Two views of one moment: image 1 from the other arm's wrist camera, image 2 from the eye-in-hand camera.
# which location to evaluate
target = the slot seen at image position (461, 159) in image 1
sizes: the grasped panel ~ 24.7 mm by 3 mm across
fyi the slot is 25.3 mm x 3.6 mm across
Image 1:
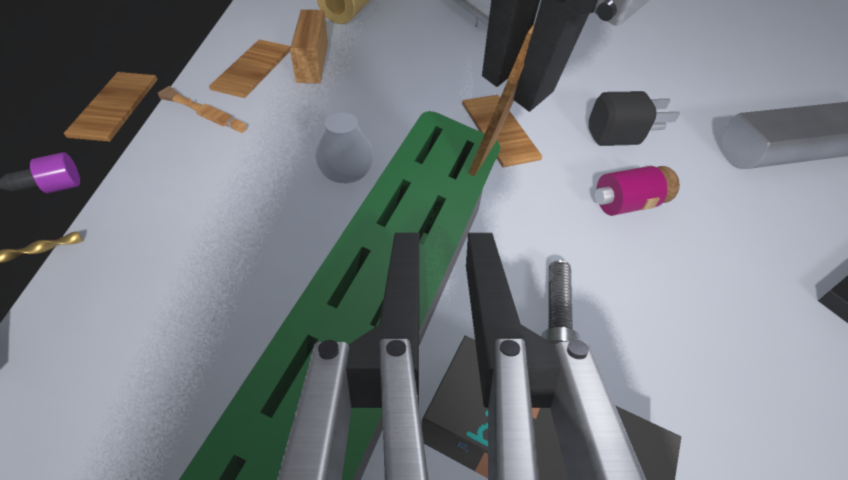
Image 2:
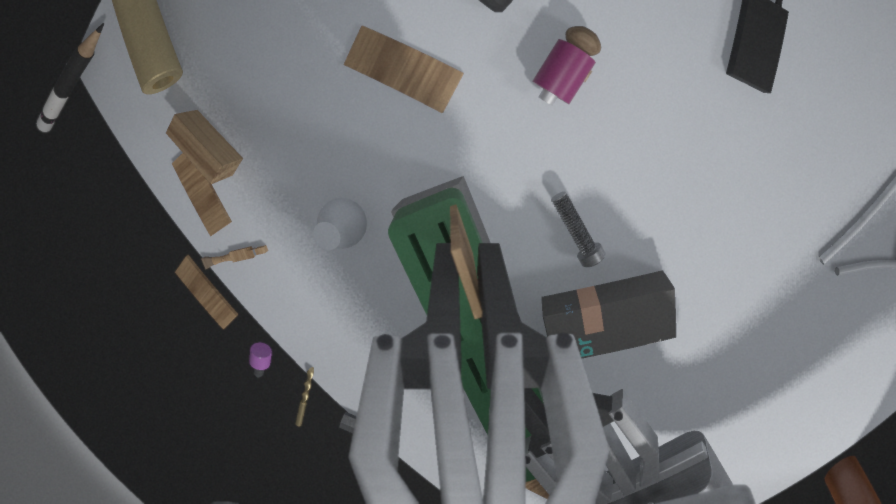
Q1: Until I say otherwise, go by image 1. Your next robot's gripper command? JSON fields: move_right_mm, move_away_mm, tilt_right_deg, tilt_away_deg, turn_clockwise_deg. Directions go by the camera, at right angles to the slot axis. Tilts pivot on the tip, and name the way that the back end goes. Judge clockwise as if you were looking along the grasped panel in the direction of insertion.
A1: {"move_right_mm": -7.5, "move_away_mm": -5.1, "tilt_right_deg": 0, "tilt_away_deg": 0, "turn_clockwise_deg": -4}
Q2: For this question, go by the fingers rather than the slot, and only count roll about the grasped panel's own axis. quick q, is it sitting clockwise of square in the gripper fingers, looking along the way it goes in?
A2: no
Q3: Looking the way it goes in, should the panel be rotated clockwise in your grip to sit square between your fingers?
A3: Yes
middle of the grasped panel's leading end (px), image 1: (481, 158)
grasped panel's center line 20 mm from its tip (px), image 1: (497, 121)
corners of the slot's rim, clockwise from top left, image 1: (467, 139), (474, 143), (455, 179), (447, 176)
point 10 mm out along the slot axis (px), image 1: (468, 141)
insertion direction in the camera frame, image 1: [-0.21, 0.57, 0.80]
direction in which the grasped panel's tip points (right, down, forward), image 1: [-0.21, 0.57, 0.79]
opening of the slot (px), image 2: (451, 246)
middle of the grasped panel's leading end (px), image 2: (461, 230)
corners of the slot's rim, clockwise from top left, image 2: (437, 223), (444, 220), (465, 268), (458, 271)
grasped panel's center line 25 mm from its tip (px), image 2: (463, 247)
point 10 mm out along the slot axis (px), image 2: (451, 253)
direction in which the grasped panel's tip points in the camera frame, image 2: [0.00, -0.32, 0.95]
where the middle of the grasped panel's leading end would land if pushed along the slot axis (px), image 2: (461, 230)
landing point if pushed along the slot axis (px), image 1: (481, 158)
